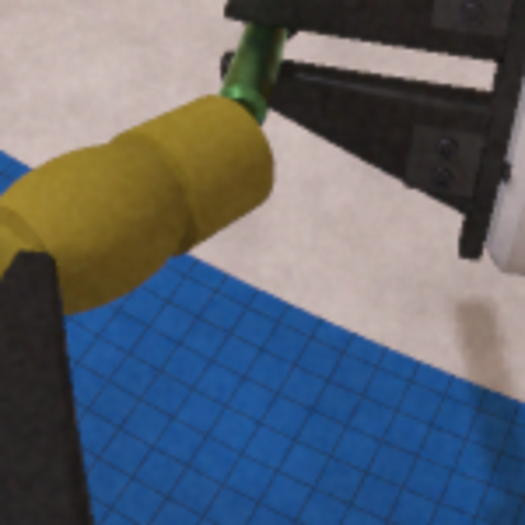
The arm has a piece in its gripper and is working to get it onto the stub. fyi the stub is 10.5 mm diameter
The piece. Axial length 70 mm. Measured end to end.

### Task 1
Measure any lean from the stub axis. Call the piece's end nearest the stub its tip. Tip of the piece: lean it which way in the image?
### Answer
Left
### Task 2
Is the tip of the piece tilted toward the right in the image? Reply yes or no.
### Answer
yes
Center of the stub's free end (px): (239, 113)
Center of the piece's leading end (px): (226, 153)
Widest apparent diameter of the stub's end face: 36 px
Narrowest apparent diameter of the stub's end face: 31 px
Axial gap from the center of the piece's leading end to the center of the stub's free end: 15 mm
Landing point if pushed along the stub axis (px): (239, 113)
